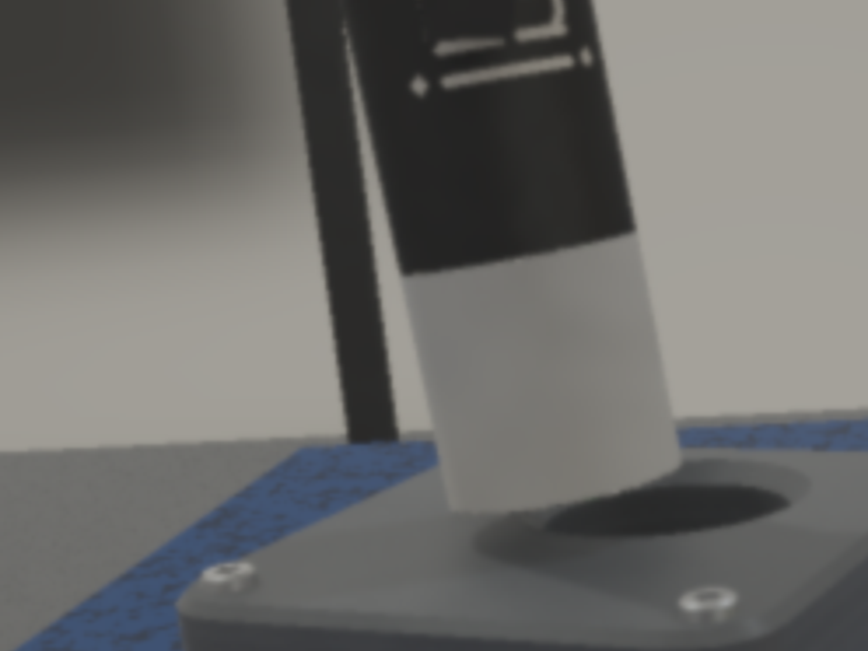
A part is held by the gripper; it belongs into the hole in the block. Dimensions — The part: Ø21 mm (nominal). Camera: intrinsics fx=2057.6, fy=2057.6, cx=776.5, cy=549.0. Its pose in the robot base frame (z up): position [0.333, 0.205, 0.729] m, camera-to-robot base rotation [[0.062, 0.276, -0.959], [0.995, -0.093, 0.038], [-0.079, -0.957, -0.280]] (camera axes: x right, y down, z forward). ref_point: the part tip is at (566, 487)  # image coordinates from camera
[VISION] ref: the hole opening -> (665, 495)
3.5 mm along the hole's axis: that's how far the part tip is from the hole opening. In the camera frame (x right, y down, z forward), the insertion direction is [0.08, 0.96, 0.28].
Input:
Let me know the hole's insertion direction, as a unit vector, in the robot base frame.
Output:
[0.00, 0.00, -1.00]
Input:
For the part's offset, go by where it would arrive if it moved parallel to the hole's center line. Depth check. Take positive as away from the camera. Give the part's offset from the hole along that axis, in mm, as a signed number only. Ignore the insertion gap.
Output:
-7
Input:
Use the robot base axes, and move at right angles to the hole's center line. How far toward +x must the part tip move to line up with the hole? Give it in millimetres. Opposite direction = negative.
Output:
-7
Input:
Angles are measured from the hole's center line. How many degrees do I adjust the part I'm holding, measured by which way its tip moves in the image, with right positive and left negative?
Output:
-5.2°
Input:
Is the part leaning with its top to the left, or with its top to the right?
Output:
Top to the left
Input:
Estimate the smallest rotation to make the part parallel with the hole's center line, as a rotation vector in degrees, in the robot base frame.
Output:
[-5, 4, 0]
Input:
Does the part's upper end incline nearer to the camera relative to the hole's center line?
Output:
No
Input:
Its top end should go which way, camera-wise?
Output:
Toward the camera.
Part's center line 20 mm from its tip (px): (521, 264)
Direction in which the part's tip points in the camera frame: [0.18, 0.96, 0.21]
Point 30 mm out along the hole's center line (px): (634, 171)
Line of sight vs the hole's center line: 75.5°
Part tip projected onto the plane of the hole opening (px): (571, 525)
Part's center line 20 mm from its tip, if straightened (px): (541, 263)
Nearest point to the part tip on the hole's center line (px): (662, 459)
